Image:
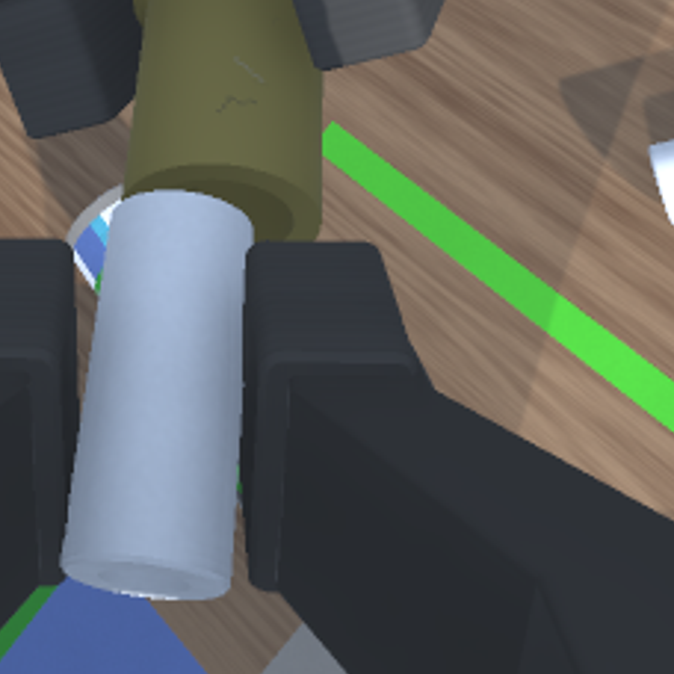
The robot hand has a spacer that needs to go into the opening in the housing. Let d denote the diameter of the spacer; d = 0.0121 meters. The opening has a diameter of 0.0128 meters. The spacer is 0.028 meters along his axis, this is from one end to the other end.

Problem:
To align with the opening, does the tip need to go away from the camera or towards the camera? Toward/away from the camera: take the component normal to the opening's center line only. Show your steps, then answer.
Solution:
Tip at (181, 226), opening at (219, 219)
Gap along the axis ≈ 2.5 mm
Pushed straight in, it lands at (183, 201)
Its miss has a component of 14.8 px towards the camera
Scale that way ≈ 5.94 px/mm
Offset = 14.8 / 5.94 = 2.5 mm
=> Away
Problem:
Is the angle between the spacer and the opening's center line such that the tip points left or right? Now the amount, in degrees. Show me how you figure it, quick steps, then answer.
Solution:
Tip at (181, 226)
20 mm back along its center line: (156, 464)
If it were straight, that would be at (159, 461)
The difference has a component of 2.7 px left
At about 13.5 px/mm, that's 2.7 / 13.5 = 0.2 mm
Its tail end leans asin(0.2 / 20) = 1° that way, so its tip points right
=> Right, 1°
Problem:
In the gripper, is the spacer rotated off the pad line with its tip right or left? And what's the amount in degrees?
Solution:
Right, 6°
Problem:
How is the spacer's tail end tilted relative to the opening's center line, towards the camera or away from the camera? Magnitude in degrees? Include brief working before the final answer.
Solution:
If it were straight, the spacer would be seen about 60° from end-on
It's seen about 62° from end-on
Its tail end leans 62 - 60 = 2° away from the camera, so its tip points towards the camera
=> Away, 2°
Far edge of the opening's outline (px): (216, 254)
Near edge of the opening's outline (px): (224, 180)
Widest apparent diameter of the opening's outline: 147 px
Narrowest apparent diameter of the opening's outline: 74 px
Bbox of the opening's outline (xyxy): [147, 179, 293, 254]
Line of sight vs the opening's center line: 60°
